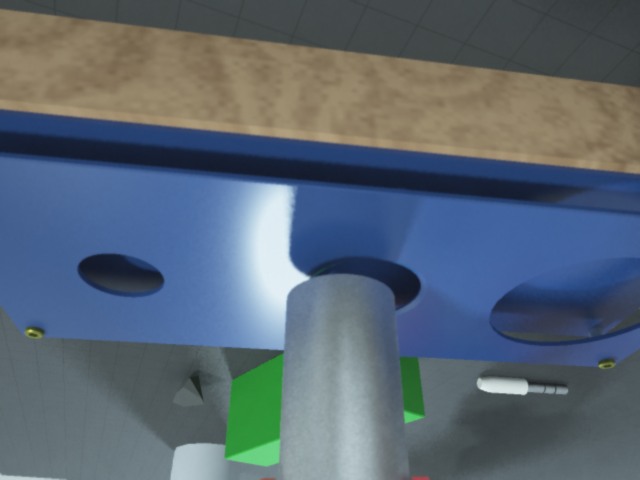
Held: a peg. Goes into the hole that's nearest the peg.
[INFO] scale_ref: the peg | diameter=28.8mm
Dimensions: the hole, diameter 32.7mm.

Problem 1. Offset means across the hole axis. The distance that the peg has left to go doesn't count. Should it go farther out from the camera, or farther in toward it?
Farther out from the camera, 10 mm.
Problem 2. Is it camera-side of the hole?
Yes.
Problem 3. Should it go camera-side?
No.
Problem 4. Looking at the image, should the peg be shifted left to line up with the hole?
No
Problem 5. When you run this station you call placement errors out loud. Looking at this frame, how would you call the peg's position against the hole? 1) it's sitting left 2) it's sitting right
1
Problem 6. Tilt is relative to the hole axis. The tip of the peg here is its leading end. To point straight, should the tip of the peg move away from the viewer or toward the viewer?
away
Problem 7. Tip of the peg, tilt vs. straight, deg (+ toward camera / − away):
2°
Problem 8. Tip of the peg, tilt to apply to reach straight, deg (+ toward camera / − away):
-2°
